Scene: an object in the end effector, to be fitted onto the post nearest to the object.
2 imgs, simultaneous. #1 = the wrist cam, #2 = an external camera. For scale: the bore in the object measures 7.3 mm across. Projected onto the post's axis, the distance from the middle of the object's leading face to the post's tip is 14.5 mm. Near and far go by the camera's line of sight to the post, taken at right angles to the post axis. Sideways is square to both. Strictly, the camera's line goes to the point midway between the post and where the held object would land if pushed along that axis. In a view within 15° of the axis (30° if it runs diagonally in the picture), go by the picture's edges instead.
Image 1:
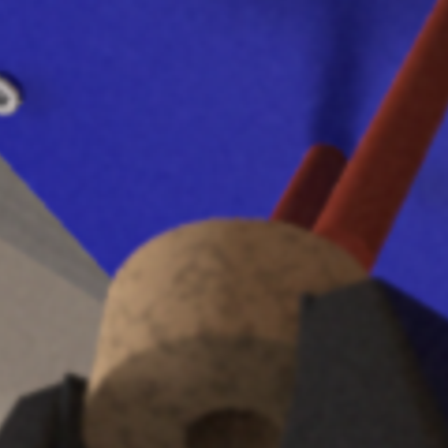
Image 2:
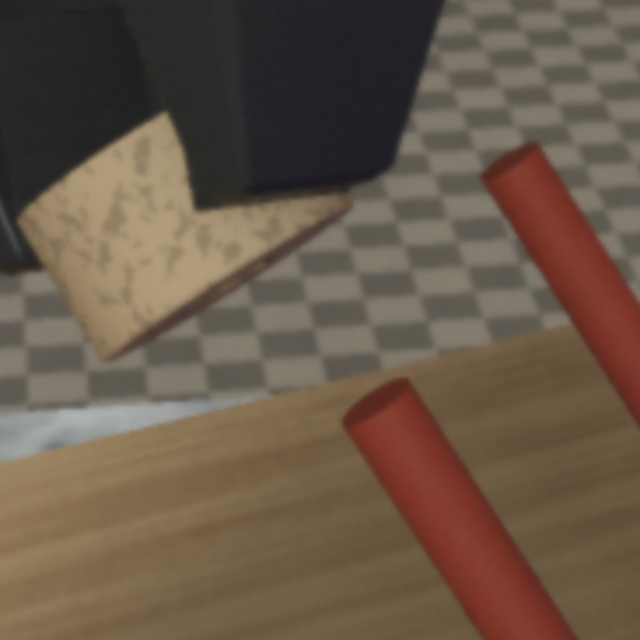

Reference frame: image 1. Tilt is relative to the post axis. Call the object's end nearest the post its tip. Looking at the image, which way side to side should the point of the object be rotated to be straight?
Right
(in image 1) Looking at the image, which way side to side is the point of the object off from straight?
Left
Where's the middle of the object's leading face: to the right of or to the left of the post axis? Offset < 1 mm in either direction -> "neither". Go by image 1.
Left
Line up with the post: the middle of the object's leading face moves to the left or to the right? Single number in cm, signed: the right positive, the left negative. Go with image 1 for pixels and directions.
0.43
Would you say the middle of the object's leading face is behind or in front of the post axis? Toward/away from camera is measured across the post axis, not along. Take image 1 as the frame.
In front
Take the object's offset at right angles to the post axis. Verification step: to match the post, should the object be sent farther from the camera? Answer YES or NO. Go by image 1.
YES
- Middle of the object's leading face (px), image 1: (246, 323)
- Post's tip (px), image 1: (339, 256)
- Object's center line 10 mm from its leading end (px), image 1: (236, 418)
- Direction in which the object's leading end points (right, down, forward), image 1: [0.01, -0.77, 0.64]
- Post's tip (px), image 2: (375, 401)
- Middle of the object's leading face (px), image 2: (230, 284)
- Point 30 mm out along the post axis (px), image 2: (162, 75)
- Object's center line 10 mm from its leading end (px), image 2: (160, 170)
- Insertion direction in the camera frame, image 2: [0.53, 0.84, 0.14]
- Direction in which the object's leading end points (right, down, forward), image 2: [0.54, 0.83, -0.15]
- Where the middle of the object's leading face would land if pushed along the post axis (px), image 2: (334, 442)
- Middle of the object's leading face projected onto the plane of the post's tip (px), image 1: (306, 212)
